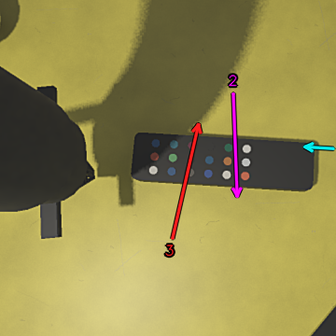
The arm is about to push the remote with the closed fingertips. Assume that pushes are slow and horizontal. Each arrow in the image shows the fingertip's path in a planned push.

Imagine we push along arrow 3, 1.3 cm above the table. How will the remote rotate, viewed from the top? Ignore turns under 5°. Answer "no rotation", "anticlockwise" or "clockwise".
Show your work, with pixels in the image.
The push goes from (172, 238) to (198, 124).
In the image, it goes mostly up.
The center of mass is at (223, 162).
The push's line passes left of the center of mass.
Pushing up, left of the center of mass, turns it clockwise.
Answer: clockwise
